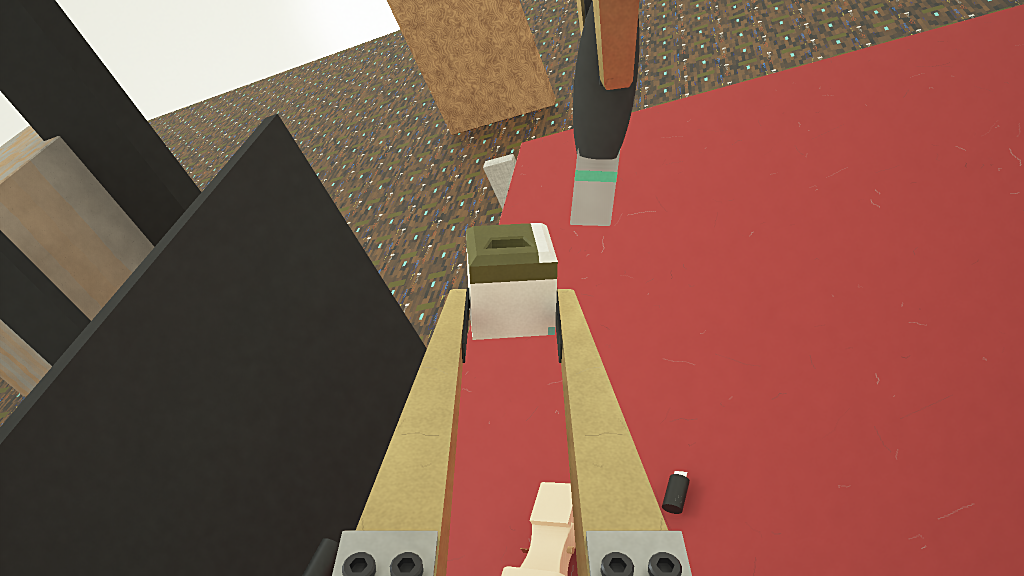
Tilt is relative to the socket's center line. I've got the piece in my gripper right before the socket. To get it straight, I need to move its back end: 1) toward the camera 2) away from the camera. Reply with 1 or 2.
1

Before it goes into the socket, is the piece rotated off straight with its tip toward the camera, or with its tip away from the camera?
It's rotated with its tip toward the camera.

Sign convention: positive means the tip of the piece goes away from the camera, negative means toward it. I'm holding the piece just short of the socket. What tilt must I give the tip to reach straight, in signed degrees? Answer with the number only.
9.9

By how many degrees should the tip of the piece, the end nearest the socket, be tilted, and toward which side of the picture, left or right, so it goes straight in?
3.5° to the right

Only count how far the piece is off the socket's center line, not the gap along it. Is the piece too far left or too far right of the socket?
right

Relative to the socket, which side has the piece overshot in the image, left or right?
Right

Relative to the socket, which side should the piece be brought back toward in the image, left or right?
Left

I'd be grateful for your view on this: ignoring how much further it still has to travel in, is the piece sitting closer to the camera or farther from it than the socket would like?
closer

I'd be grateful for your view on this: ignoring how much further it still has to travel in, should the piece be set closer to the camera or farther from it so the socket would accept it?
farther

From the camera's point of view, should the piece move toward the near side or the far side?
Toward the far side.
